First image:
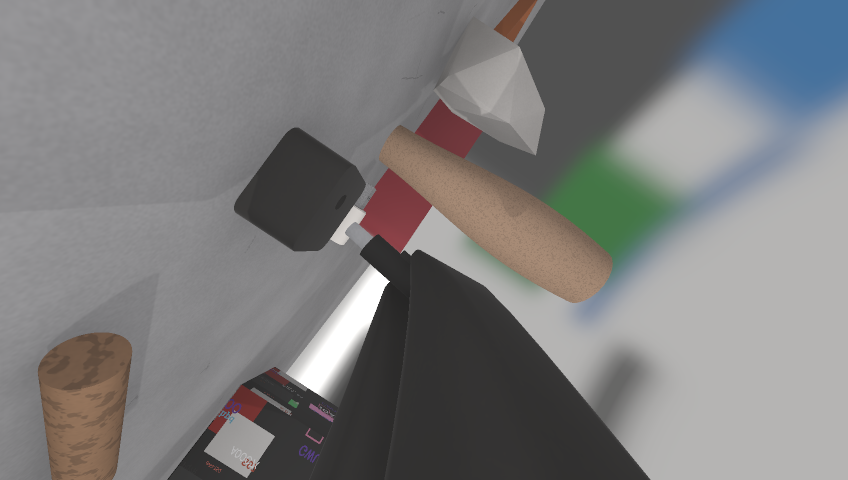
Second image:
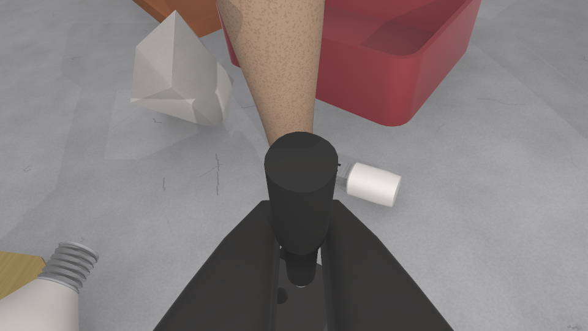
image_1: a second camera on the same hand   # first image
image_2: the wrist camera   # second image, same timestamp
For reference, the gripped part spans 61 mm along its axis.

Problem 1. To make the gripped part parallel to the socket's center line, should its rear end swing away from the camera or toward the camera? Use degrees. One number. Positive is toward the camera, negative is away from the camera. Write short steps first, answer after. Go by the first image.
If it were straight, the gripped part would be seen about 79° from end-on
It's seen about 75° from end-on
Its rear end leans 79 - 75 = 4° toward the camera, so its leading end points away from the camera
So: -4
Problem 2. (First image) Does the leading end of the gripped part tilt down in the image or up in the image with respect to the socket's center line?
Up
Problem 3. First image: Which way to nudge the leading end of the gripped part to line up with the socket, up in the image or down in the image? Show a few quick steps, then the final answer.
Leading end at (350, 227), socket at (340, 202)
Gap along the axis ≈ 5.0 mm
Pushed straight in, it lands at (336, 218)
Its miss has a component of 15.8 px down in the image
Scale that way ≈ 3.58 px/mm
Offset = 15.8 / 3.58 = 4.4 mm
So: Up
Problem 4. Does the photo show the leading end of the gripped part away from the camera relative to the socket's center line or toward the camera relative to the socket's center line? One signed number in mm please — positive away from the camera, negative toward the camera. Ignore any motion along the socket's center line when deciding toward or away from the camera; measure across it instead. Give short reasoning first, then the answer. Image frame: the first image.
The first image: leading end at (350, 227), socket at (340, 202)
The second image: leading end at (301, 279), socket at (280, 295)
Let g be the gap along the axis, d the offset away from the first image's camera, and s the offset downward in the first image
s ≈ 4.4 mm
In the first image it looks 6.3 mm out along the axis: 0.97 g + 0.26 d - 0.01 s = 6.3
In the second image it looks 7.3 mm across the axis (right is positive): 0.77 d + 0.64 s = 7.3
Solving: g = 5.0 mm, d = 5.8 mm
So: 5.8
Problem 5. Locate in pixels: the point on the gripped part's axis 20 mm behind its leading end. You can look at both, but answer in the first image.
(402, 273)
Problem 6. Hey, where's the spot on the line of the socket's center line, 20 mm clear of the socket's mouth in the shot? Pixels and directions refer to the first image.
(402, 243)
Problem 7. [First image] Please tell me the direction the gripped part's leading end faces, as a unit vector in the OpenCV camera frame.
[-0.75, -0.66, 0.06]
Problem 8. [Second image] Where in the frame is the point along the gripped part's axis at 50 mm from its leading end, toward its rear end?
(301, 197)
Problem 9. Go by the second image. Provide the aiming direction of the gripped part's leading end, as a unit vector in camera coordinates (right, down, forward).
[0.01, 0.55, 0.83]
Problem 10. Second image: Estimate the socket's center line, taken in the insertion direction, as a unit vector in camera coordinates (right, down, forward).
[0.08, 0.66, 0.75]
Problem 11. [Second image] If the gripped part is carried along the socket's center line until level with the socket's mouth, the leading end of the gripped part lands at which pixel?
(302, 286)
